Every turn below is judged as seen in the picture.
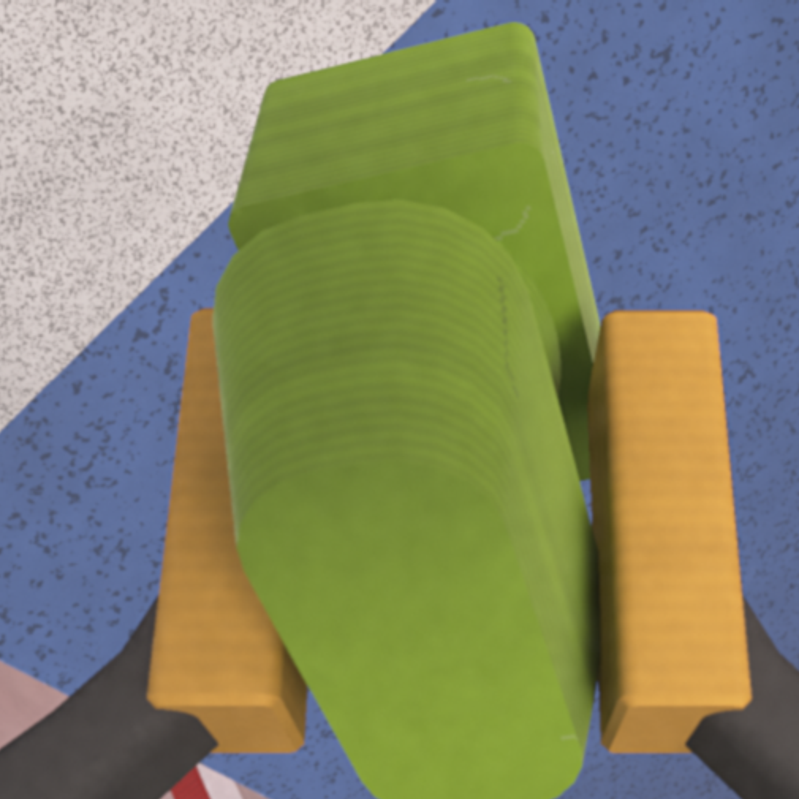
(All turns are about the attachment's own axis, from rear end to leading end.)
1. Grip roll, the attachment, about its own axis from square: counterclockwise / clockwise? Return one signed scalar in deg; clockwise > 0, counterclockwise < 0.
-15

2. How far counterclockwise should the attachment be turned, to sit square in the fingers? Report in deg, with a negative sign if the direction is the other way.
-15
